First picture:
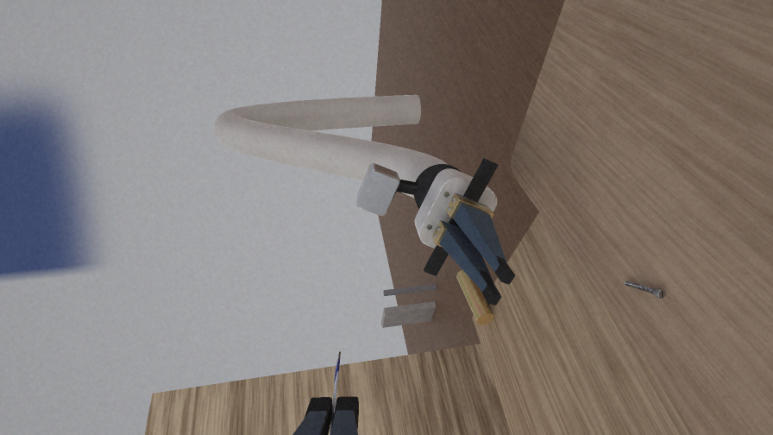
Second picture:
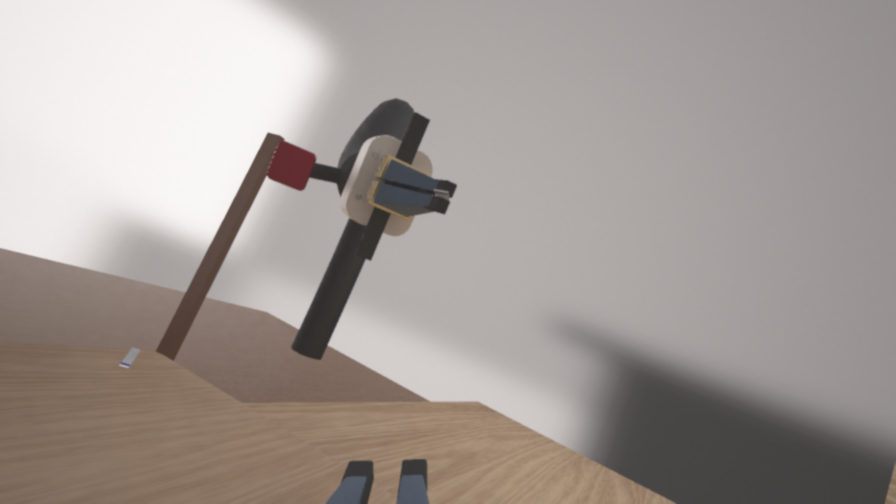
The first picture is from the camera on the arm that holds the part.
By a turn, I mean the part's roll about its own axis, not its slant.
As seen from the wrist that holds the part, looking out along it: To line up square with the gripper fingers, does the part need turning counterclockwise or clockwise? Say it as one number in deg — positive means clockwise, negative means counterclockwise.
-13
